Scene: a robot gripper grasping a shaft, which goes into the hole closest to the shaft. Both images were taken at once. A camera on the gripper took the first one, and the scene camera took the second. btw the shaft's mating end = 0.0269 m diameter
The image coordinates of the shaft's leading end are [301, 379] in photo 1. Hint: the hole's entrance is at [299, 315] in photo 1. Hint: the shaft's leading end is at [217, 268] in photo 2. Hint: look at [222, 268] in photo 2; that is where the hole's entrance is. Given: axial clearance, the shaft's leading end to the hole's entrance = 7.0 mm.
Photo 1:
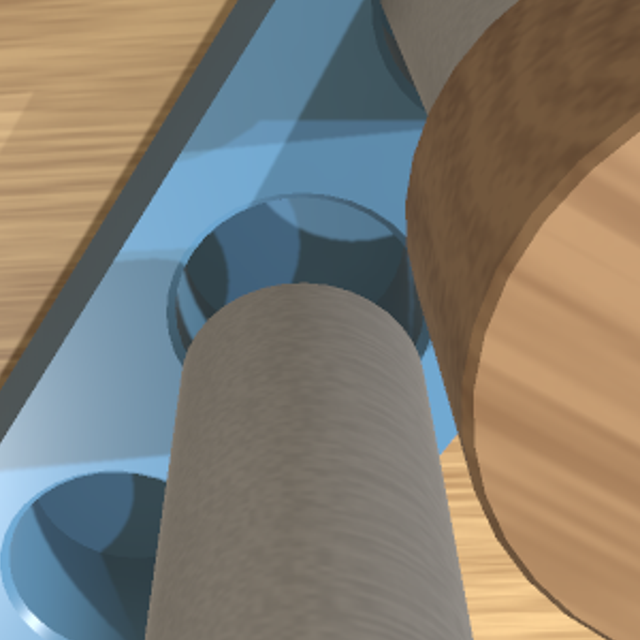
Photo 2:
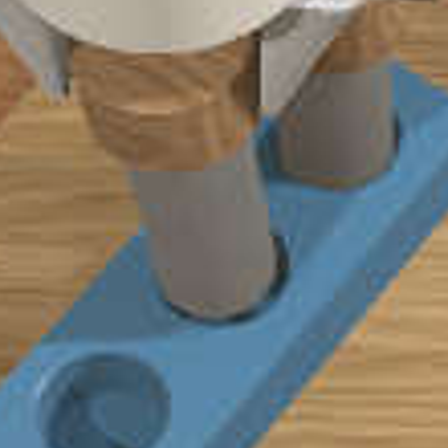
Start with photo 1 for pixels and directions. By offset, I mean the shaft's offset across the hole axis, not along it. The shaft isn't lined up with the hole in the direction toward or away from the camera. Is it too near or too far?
Too far

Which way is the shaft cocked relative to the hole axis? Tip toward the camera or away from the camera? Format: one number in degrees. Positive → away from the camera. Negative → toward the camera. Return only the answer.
-1

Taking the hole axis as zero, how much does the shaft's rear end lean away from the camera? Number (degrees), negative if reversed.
1
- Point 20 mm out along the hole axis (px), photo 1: [309, 413]
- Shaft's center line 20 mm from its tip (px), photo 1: [304, 494]
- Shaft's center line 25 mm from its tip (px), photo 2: [203, 212]
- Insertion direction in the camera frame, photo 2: [0.03, 0.53, 0.85]
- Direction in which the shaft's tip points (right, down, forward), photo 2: [0.07, 0.51, 0.86]
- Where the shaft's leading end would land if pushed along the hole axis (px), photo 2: [219, 284]
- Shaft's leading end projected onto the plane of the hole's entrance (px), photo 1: [298, 347]
